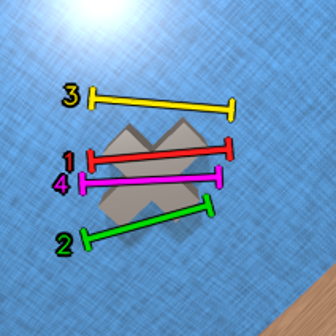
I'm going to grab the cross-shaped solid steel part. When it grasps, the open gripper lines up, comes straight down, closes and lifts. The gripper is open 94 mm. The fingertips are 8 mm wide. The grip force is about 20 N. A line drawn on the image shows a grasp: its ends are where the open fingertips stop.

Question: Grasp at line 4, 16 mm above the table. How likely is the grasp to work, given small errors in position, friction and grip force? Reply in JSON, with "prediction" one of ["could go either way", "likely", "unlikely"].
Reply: {"prediction": "likely"}
